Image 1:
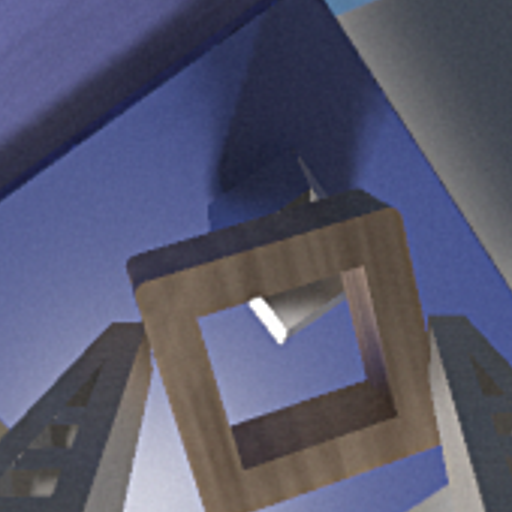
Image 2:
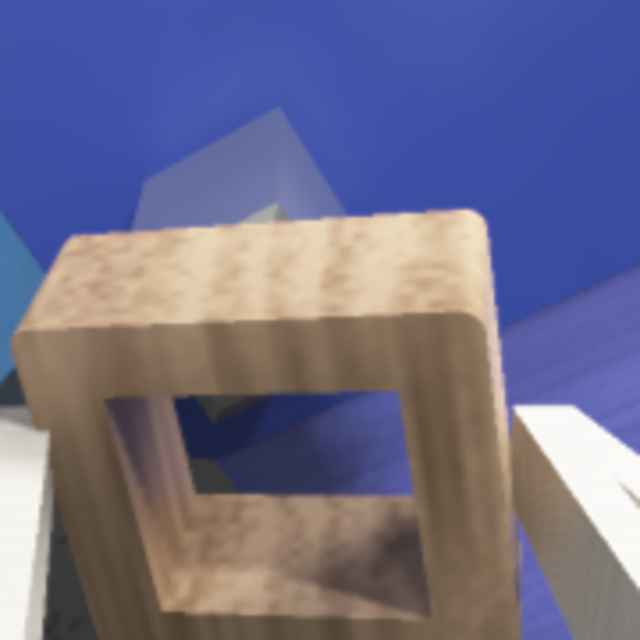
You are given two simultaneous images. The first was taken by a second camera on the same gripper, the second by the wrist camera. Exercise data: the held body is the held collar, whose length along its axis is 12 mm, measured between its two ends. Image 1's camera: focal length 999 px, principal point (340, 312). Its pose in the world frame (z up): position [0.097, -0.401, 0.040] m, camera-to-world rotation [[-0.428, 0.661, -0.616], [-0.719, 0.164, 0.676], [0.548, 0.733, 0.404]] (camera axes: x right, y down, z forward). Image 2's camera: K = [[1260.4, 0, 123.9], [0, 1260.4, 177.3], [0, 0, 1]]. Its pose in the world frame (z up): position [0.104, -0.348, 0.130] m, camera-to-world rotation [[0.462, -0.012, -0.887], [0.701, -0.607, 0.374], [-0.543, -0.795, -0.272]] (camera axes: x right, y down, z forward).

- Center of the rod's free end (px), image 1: (297, 273)
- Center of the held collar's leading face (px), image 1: (278, 335)
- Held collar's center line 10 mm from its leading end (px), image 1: (298, 363)
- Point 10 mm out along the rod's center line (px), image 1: (306, 302)
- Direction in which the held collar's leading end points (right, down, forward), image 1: [-0.28, -0.29, 0.92]
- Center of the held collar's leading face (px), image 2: (294, 396)
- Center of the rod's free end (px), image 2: (244, 329)
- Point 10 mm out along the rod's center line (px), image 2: (240, 395)
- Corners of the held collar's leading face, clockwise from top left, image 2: (59, 235), (484, 206), (521, 552), (144, 546)
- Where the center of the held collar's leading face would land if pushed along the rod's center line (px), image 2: (293, 305)
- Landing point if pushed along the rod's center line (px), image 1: (268, 293)

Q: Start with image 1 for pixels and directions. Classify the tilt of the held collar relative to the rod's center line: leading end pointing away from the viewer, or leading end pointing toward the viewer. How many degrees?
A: Away, 4°

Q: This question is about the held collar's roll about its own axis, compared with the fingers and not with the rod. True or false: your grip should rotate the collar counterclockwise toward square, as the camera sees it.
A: False

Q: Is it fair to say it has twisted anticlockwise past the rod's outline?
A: No

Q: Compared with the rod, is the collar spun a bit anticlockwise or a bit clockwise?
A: clockwise

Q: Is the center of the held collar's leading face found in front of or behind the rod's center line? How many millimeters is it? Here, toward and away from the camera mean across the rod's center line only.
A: Behind, 1.6 mm

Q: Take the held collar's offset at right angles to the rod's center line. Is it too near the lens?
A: No

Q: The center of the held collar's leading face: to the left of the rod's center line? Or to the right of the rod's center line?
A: Left

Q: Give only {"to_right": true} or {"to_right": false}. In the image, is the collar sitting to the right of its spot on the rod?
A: {"to_right": false}

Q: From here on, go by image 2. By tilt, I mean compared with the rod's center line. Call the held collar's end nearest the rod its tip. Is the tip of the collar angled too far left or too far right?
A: Too far right

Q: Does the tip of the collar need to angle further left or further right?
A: Further left
